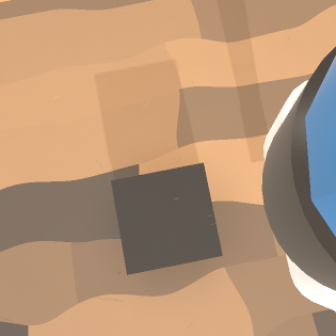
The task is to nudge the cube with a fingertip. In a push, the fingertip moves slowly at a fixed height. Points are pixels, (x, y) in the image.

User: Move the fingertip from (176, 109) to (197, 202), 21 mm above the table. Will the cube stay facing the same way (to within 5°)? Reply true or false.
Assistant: false

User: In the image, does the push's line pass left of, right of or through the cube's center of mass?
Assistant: Right of it

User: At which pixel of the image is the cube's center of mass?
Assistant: (169, 221)

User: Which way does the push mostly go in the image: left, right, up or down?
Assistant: down
